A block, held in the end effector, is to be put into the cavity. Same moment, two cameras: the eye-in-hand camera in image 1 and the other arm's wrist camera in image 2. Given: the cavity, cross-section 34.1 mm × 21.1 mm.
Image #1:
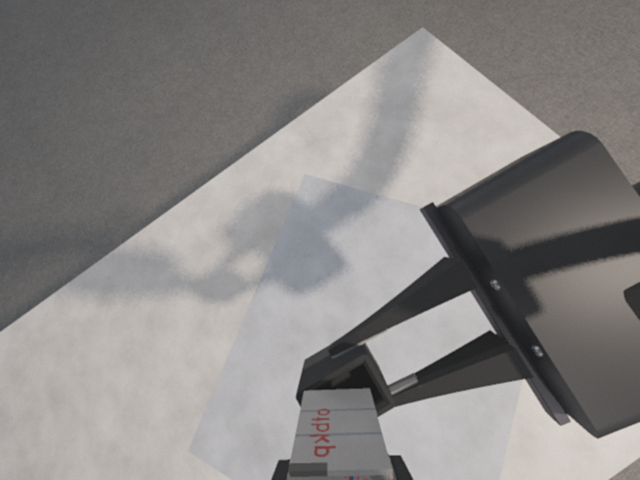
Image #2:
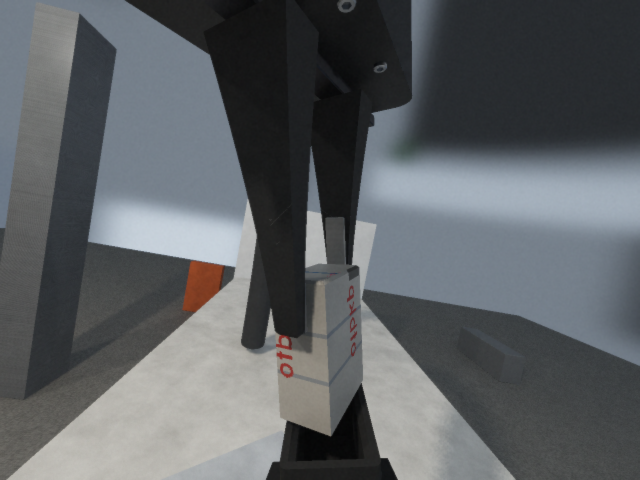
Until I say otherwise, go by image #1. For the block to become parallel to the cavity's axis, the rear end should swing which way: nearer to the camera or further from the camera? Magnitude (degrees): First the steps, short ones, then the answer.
If it were straight, the block would be seen about 29° from end-on
It's seen about 30° from end-on
Its rear end leans 30 - 29 = 1° further from the camera, so its leading end points nearer to the camera
So: 1° nearer

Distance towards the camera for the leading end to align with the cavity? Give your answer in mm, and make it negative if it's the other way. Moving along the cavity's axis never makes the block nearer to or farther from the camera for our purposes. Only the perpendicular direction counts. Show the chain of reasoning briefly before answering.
Image #1: leading end at (337, 408), cavity at (345, 400)
Image #2: leading end at (325, 399), cavity at (328, 412)
Let g be the gap along the axis, d the offset away from image #1's camera, and s the offset to the right in image #1
s ≈ -4.0 mm
In image #1 it looks 3.2 mm out along the axis: 0.47 g + 0.88 d + 0.02 s = 3.2
In image #2 it looks 4.5 mm out along the axis: 0.79 g + 0.27 d - 0.55 s = 4.5
Solving: g = 2.0 mm, d = 2.7 mm
So: 2.7

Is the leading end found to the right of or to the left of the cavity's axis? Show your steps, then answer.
Leading end at (337, 408), cavity at (345, 400)
Gap along the axis ≈ 2.0 mm
Pushed straight in, it lands at (337, 406)
Its miss has a component of 7.8 px to the left
Scale that way ≈ 1.98 px/mm
Offset = 7.8 / 1.98 = 3.9 mm
So: left

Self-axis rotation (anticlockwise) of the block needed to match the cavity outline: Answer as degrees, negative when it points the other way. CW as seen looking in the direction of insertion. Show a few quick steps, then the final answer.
Across its leading end, its midline runs from (307, 409) to (368, 407)
Matched to the cavity, that would run from (311, 424) to (364, 393)
So it's rolled about 27° clockwise
So: 27

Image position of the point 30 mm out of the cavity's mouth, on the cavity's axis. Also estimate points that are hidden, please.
(349, 443)

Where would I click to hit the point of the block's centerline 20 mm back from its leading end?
(339, 437)

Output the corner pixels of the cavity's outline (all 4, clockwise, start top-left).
(305, 398), (363, 364), (385, 402), (326, 436)

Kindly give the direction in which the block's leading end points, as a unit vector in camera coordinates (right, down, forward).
[0.05, 0.05, 1.00]

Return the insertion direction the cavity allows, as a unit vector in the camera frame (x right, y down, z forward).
[0.04, 0.06, 1.00]

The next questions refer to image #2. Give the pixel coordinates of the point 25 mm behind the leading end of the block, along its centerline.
(323, 336)

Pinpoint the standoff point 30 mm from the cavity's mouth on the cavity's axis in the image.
(325, 334)

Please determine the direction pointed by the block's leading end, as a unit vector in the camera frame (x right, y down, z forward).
[0.04, 1.00, 0.06]

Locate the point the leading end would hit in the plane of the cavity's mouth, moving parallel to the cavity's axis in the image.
(326, 404)

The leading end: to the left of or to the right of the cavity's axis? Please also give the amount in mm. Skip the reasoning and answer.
0.7 mm left

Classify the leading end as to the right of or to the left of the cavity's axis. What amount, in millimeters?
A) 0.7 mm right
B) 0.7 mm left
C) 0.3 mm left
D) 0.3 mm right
B
